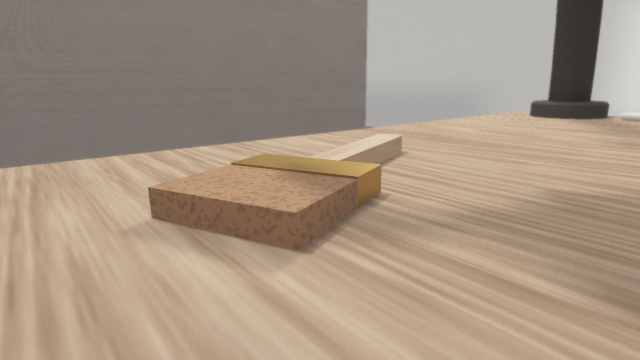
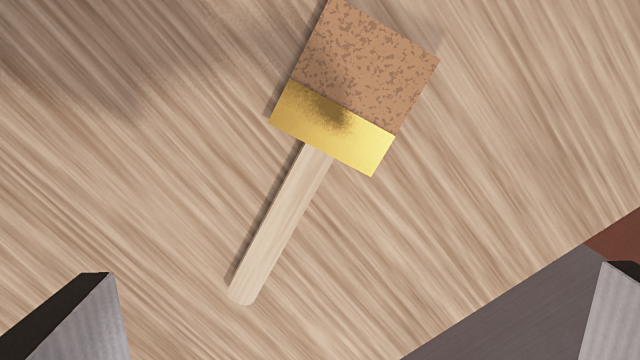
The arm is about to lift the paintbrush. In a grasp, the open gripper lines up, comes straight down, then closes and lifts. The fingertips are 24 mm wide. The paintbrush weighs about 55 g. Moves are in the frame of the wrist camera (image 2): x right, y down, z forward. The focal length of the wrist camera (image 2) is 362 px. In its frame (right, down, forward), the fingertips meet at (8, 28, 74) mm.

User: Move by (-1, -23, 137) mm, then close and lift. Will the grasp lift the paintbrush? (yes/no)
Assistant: yes

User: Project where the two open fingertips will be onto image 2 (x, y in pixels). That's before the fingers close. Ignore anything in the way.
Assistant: (251, 189) and (414, 186)

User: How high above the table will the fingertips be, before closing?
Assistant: 7 mm

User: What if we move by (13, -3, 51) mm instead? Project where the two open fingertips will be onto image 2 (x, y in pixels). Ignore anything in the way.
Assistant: (242, 255) and (517, 249)
